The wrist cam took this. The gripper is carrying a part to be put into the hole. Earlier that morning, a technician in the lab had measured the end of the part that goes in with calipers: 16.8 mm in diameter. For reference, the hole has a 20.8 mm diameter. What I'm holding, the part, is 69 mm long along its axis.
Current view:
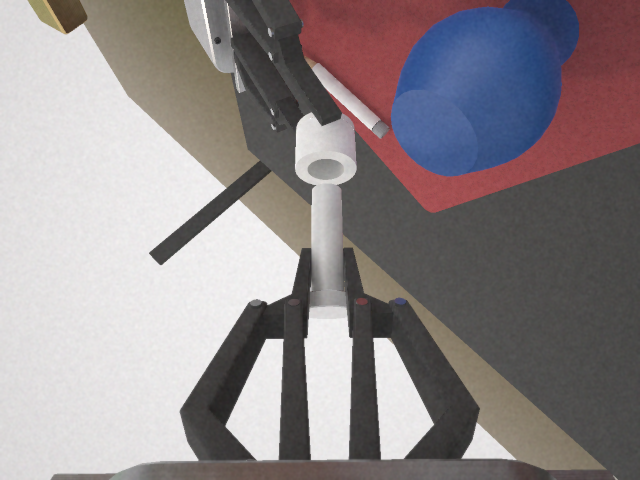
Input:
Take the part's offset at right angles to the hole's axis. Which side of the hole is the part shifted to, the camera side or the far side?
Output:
The far side, 6.0 mm.
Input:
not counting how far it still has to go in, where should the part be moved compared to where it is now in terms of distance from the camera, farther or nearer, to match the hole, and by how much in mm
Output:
nearer, 6.0 mm
